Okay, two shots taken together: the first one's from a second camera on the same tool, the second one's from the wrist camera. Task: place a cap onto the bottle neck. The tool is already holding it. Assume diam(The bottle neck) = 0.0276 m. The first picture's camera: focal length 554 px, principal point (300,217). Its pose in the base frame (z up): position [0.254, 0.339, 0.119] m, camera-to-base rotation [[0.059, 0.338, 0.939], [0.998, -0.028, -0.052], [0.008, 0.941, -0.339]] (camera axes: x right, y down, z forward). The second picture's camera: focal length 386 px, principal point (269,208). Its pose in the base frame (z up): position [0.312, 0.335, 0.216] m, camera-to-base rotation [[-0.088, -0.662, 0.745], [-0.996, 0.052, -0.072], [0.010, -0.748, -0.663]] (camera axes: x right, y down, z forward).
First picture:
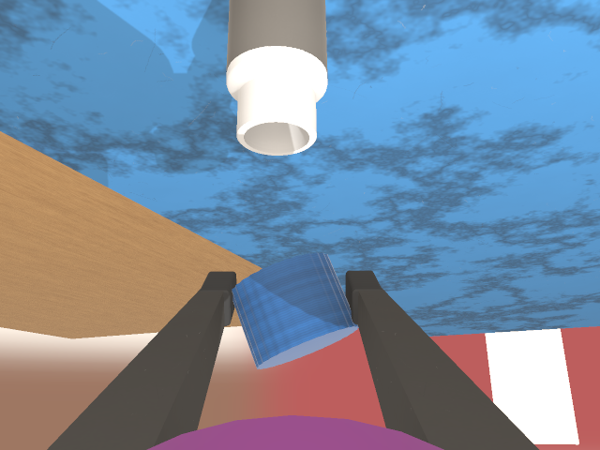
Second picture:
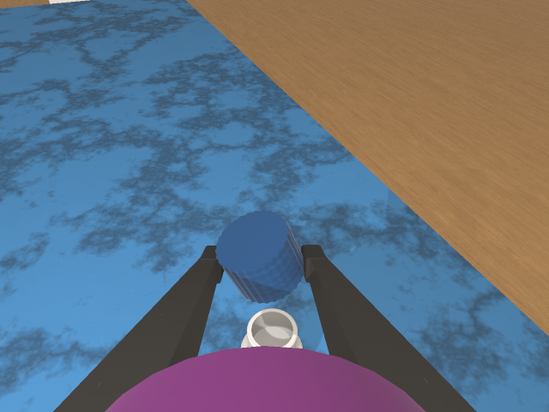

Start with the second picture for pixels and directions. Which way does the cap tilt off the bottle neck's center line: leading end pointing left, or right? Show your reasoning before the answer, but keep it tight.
Leading end at (270,271)
20 mm back along its center line: (254,244)
If it were straight, that would be at (271,241)
The difference has a component of 16.8 px left
At about 2.36 px/mm, that's 16.8 / 2.36 = 7.1 mm
Its tail end leans asin(7.1 / 20) = 21° that way, so its leading end points right
Answer: right
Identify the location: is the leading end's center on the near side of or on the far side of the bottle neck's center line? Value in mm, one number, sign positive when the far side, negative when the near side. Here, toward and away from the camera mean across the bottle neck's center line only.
0.1
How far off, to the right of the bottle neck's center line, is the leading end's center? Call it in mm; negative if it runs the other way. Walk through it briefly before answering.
Leading end at (270,271), bottle neck at (272,329)
Gap along the axis ≈ 48.5 mm
Pushed straight on, it lands at (269,329)
Its miss has a component of 2.6 px left
Scale that way ≈ 1.85 px/mm
Offset = 2.6 / 1.85 = 1.4 mm
Answer: -1.4
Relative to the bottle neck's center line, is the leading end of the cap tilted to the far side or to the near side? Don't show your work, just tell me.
far side
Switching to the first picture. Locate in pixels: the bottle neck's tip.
(276,138)
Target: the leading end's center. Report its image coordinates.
(280,276)
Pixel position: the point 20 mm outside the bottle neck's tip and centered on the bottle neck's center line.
(276,192)
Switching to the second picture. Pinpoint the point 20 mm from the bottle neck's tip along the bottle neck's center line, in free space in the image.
(272,308)
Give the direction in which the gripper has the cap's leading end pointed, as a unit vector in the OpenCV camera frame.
[0.35, 0.69, 0.64]
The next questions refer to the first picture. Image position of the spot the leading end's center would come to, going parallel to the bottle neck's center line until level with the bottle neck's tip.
(280,138)
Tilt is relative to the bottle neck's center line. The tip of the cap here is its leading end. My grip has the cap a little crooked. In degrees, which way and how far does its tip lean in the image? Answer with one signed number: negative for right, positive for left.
21°
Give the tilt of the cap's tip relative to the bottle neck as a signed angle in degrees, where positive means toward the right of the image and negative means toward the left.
-21°
